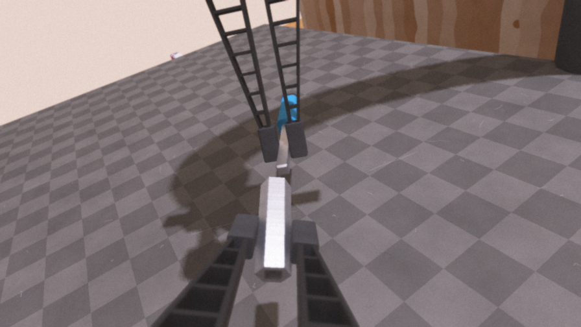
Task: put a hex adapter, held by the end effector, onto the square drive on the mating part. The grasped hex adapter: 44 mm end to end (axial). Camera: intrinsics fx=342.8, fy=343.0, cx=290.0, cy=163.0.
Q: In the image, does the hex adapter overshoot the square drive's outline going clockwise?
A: Yes.
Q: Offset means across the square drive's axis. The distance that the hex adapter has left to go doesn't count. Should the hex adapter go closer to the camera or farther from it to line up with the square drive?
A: Farther
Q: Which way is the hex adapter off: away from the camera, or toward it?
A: toward
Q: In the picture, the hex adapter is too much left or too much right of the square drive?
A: Too much left
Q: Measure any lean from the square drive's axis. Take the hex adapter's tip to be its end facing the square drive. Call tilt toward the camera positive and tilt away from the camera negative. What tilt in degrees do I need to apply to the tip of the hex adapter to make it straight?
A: -17.3°
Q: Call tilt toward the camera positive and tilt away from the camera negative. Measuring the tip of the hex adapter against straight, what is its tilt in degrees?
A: +17.3°
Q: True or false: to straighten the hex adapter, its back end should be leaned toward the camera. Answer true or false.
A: true
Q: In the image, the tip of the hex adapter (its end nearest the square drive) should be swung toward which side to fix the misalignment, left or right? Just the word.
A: right
